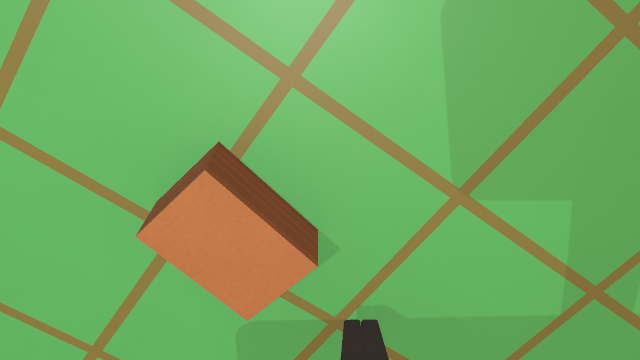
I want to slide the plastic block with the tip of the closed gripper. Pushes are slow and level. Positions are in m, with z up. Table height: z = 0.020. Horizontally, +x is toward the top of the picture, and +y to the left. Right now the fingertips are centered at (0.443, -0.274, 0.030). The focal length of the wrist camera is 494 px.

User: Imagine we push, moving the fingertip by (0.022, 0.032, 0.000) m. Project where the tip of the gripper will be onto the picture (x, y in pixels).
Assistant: (223, 271)

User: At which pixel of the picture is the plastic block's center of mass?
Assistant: (233, 232)

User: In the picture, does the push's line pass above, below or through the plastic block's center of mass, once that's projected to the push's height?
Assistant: Below it

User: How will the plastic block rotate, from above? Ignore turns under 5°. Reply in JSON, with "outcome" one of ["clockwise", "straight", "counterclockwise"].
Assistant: {"outcome": "clockwise"}
